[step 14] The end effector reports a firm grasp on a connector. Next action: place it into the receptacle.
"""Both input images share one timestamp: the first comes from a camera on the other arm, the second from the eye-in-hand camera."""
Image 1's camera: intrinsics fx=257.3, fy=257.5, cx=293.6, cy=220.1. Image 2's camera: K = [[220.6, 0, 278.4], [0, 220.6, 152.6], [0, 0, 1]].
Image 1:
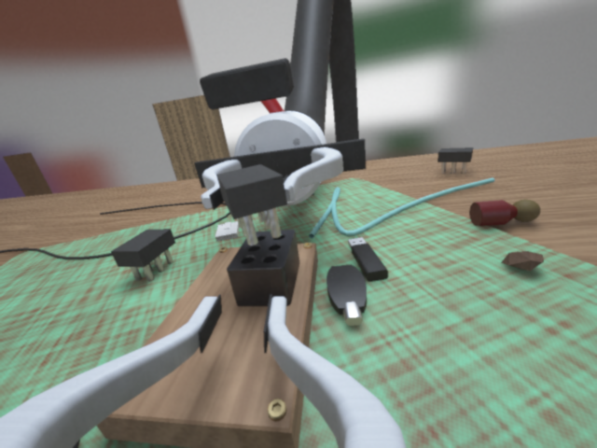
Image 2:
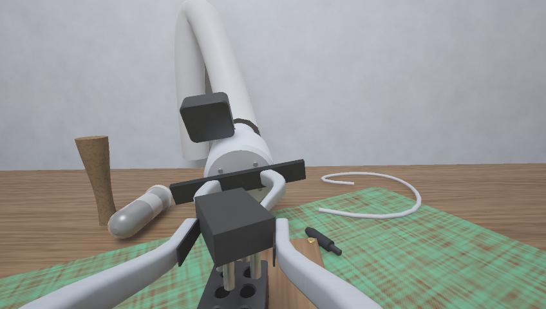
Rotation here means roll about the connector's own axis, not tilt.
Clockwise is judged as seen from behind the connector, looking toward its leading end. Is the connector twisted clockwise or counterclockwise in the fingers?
Counterclockwise
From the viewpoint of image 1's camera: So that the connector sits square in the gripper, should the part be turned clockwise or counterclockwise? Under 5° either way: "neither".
Clockwise
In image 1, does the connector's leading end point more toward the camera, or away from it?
Away
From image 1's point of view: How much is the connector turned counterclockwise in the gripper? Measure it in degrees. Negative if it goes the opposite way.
+30.2
